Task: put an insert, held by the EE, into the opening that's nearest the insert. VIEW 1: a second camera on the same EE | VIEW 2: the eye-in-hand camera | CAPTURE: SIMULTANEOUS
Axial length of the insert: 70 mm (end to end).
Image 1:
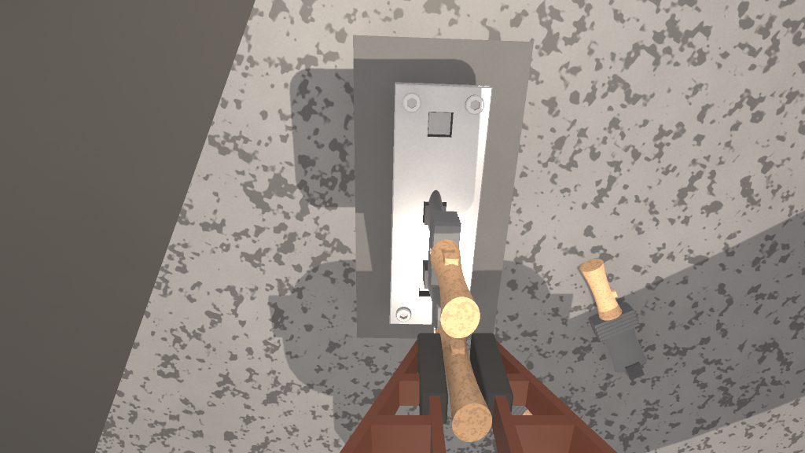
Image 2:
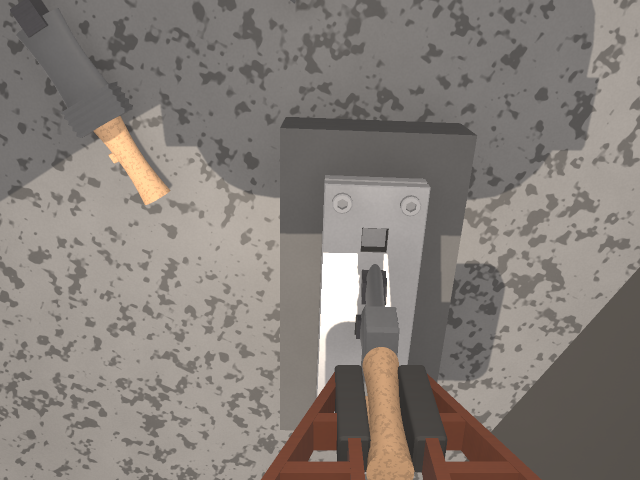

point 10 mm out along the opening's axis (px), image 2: (377, 254)
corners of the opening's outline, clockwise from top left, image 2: (362, 228), (388, 229), (385, 252), (361, 251)
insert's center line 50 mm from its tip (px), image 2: (383, 393)
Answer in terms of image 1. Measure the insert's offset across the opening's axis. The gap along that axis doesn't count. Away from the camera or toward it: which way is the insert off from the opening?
toward
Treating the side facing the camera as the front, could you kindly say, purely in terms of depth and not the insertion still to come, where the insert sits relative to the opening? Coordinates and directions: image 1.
In front of it
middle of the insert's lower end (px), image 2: (373, 279)
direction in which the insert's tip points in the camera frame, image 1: [-0.06, -0.36, 0.93]
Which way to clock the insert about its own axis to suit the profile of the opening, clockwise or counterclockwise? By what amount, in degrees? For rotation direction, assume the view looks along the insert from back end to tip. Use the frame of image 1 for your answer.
clockwise, 2°
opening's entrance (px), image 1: (429, 287)
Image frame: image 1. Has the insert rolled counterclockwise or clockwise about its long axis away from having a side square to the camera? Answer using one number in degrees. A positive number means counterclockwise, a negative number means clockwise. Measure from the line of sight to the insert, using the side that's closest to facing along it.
-14
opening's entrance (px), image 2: (374, 240)
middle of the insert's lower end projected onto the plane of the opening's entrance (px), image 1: (431, 261)
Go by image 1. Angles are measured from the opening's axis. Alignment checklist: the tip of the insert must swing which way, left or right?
right
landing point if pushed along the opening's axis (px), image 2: (371, 272)
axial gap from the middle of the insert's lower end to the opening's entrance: 5 mm
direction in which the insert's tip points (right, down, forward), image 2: [0.06, -0.41, 0.91]
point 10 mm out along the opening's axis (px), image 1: (431, 301)
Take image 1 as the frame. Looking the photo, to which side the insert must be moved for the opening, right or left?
Left
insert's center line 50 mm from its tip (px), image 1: (455, 358)
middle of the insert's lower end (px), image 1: (432, 268)
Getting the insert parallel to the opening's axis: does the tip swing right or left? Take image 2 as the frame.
left
